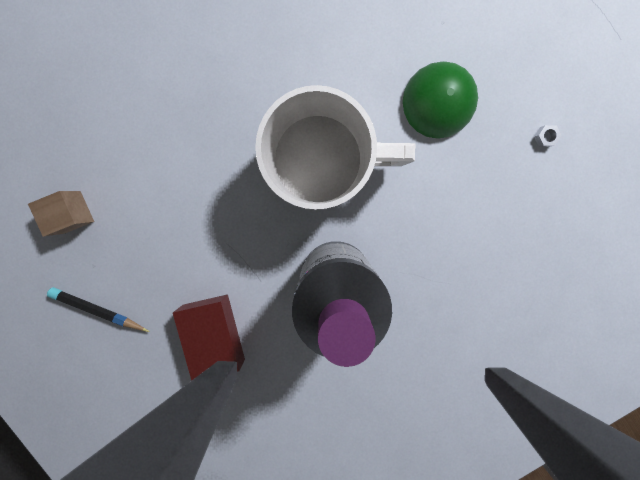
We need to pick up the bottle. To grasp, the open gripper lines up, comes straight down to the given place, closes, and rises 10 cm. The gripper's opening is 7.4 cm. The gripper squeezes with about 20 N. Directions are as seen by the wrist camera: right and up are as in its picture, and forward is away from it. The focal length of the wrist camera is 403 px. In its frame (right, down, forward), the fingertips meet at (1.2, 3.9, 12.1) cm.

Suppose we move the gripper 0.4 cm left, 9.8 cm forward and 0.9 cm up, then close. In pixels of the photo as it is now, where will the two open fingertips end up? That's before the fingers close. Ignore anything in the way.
(266, 294) and (403, 297)

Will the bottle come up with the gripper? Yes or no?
No

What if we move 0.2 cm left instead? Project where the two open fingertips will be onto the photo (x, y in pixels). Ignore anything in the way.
(230, 368) and (478, 374)

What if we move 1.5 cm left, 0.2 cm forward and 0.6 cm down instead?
(190, 386) and (434, 392)
